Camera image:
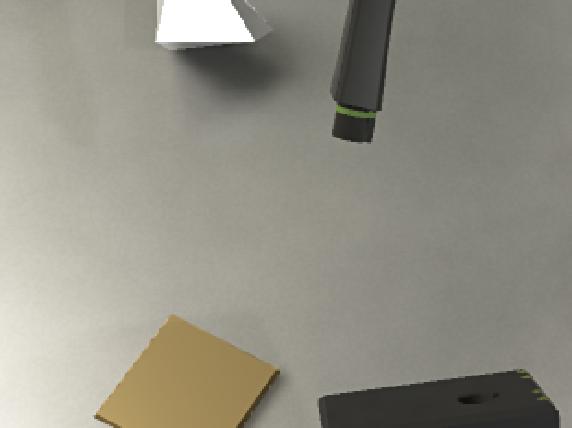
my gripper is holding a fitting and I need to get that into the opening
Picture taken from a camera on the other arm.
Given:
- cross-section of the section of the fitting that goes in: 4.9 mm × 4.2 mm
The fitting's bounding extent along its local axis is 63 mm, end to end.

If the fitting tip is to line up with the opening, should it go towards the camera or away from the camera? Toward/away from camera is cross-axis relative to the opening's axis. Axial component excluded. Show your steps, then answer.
Leading end at (348, 138), opening at (475, 397)
Gap along the axis ≈ 29.9 mm
Pushed straight in, it lands at (375, 370)
Its miss has a component of 36.4 px away from the camera
Scale that way ≈ 2.5 px/mm
Offset = 36.4 / 2.5 = 14.6 mm
Final answer: Towards
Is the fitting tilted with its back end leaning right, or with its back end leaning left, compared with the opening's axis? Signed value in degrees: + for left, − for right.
-17
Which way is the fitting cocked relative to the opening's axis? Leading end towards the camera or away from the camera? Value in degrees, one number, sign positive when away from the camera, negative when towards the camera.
4
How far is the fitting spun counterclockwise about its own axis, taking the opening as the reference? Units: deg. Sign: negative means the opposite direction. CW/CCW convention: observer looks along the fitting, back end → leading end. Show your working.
Across its leading end, its midline runs from (328, 134) to (368, 142)
Matched to the opening, that would run from (328, 134) to (368, 142)
So it's rolled about 0°
Final answer: 0
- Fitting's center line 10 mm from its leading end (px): (363, 53)
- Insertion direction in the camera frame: [0.09, 0.92, 0.37]
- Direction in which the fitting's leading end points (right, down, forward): [-0.21, 0.89, 0.41]
